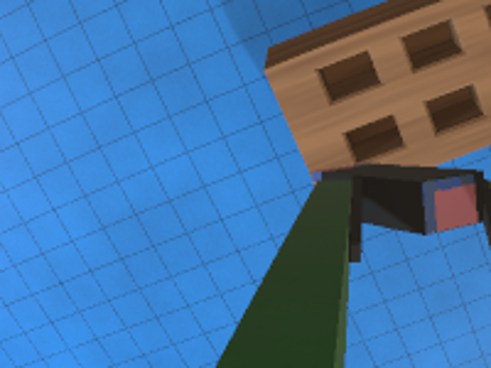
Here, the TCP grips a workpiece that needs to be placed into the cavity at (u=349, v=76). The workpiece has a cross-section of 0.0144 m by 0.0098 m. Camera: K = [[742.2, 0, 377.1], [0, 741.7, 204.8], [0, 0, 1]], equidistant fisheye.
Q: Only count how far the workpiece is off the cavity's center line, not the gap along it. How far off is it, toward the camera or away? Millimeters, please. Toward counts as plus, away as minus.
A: -12.7 mm
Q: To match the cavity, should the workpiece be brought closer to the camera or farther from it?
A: Closer
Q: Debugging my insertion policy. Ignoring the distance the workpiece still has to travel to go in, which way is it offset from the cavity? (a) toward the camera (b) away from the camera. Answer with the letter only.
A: b
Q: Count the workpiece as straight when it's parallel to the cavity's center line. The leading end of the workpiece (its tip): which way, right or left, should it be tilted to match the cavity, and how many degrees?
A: Right, 28°
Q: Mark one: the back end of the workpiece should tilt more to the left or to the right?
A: left
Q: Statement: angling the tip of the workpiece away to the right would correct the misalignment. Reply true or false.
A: true
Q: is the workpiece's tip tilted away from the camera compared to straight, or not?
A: yes
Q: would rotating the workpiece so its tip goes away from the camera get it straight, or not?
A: no
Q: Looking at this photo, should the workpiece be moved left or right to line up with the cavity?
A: It should be moved right.
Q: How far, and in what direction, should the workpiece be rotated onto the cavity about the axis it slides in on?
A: 20 degrees counterclockwise
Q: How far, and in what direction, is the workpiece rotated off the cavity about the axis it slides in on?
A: 20 degrees clockwise
